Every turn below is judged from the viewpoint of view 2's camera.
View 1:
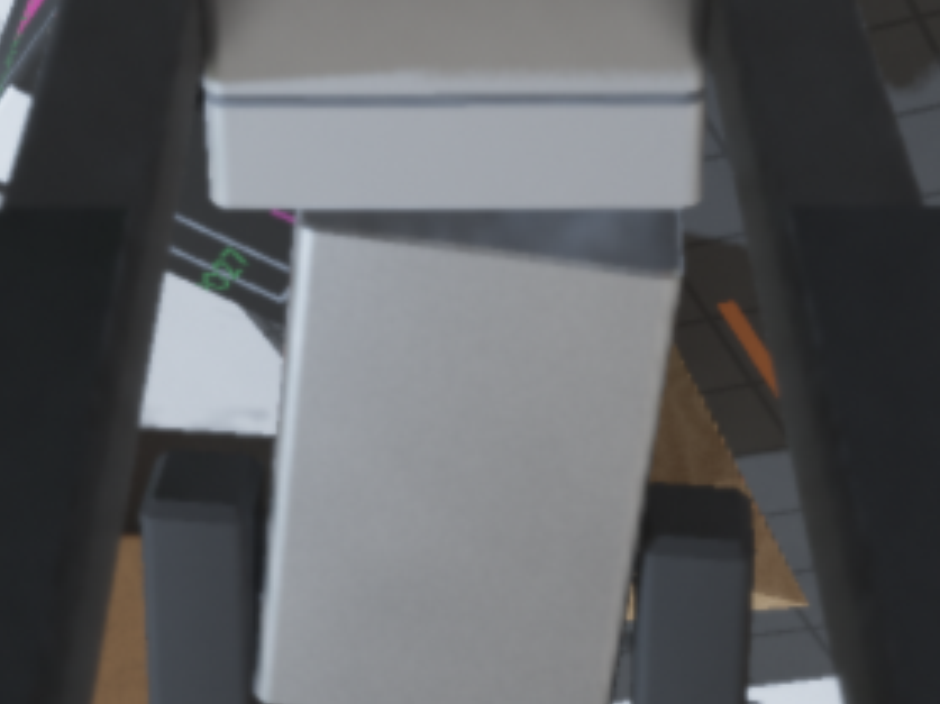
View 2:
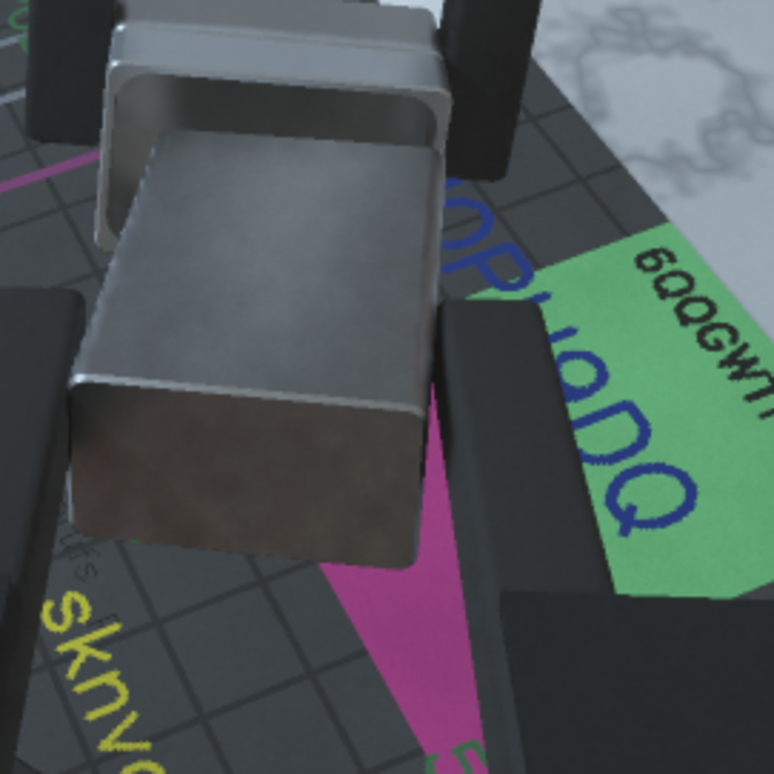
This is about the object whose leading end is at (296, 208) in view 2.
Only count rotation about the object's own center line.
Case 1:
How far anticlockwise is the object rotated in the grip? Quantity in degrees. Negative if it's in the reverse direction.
-0.5

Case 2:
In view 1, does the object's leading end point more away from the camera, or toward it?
Toward
